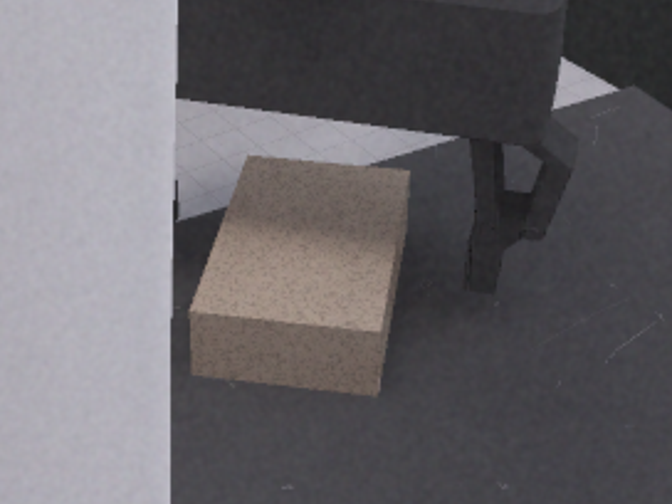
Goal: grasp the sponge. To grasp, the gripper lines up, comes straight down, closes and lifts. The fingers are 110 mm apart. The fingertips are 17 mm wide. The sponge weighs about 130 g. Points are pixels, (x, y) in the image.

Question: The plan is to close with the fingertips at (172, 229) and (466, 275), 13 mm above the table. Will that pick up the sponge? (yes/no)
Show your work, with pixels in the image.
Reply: Way in: clear.
The fingers overlap it by 14 mm from their tips.
Width at the pads: 63 mm
Once gripped, the pads press on it about 5° from head-on.
Weight: about 130 g
Center of mass: (307, 266), 10 mm horizontally from the middle of where it's gripped
The pads can hold that.
Answer: yes
